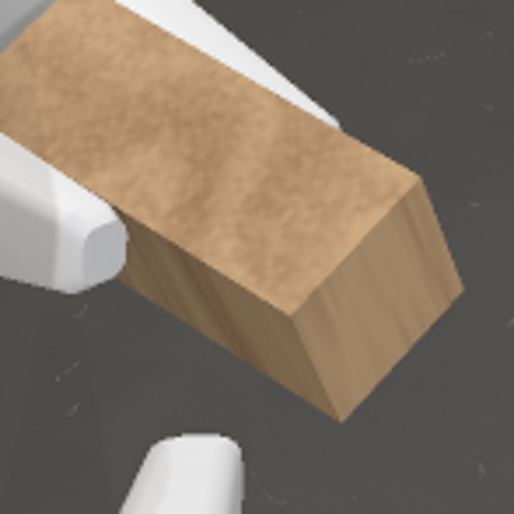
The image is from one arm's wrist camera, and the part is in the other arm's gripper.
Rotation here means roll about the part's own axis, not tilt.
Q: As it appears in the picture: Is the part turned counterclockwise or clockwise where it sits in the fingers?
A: Counterclockwise

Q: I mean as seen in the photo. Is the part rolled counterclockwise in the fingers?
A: Yes
